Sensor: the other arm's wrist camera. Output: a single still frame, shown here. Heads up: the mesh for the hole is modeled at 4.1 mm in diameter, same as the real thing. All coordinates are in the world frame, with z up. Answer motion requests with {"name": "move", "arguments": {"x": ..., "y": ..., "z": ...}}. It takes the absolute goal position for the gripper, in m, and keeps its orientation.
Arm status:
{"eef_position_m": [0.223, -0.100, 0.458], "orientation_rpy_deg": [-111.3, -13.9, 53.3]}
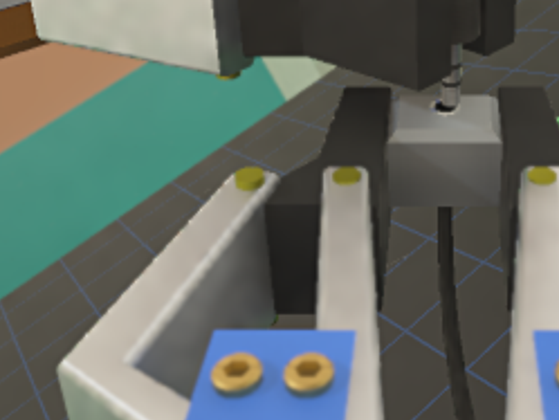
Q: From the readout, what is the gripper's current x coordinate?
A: 0.223 m
